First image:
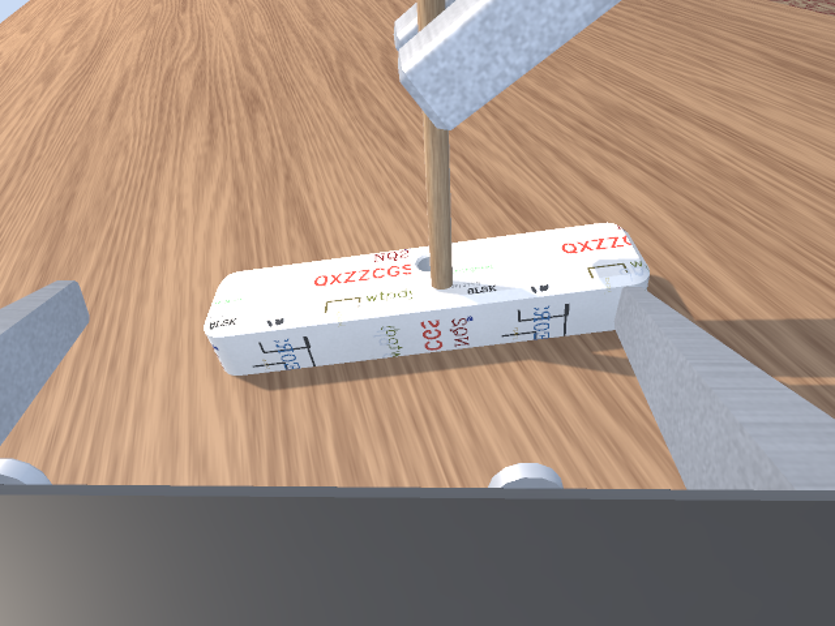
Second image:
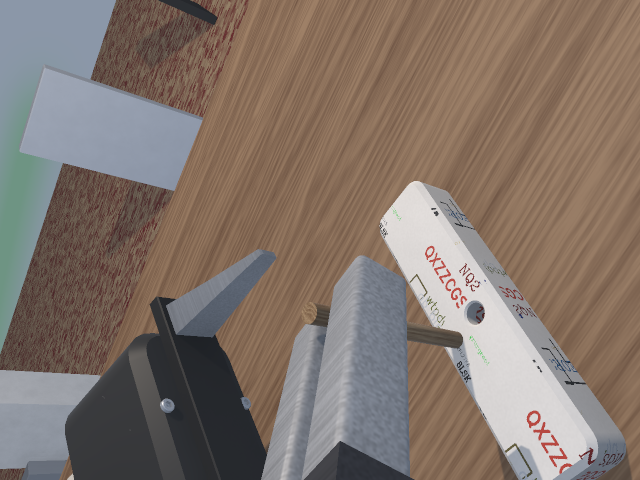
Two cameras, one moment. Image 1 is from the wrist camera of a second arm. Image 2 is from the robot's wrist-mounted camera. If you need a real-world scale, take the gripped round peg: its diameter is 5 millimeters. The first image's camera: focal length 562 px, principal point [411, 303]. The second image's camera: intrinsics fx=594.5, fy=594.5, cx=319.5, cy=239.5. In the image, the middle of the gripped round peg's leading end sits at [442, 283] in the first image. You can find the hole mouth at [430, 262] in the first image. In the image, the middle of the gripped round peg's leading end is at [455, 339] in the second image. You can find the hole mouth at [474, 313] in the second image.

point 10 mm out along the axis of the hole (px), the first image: [425, 228]
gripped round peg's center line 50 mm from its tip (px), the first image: [432, 51]
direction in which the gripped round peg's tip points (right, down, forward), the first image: [0.06, 0.83, 0.55]
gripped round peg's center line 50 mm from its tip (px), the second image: [342, 319]
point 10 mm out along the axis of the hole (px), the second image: [451, 309]
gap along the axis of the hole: 0.05 cm
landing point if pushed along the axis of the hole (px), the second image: [456, 340]
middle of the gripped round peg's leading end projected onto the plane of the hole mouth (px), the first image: [442, 285]
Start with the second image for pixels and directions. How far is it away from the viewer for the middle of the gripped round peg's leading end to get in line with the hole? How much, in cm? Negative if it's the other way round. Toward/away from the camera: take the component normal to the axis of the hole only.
-0.52
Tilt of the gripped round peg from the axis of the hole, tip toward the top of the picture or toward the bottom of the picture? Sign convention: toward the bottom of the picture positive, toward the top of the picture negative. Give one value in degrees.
+2
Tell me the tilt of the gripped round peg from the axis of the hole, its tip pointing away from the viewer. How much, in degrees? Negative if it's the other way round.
+8
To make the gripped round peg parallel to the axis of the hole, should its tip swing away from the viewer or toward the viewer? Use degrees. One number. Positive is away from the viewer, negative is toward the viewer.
-8
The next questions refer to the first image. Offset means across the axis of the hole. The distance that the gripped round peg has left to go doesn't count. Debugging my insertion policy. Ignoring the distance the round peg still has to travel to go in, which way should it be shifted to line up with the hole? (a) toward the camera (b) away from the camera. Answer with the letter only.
b
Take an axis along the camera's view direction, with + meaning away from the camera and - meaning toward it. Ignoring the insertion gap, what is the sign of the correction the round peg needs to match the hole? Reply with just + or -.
+
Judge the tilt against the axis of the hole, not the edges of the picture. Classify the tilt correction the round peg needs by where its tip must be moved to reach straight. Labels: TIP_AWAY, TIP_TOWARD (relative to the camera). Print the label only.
TIP_AWAY
